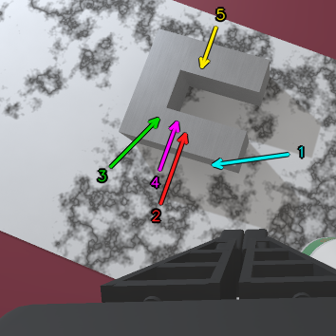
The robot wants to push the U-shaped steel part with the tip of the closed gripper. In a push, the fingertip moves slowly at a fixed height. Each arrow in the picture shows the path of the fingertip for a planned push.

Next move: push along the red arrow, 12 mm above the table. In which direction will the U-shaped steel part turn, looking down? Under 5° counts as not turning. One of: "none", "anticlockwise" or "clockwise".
none
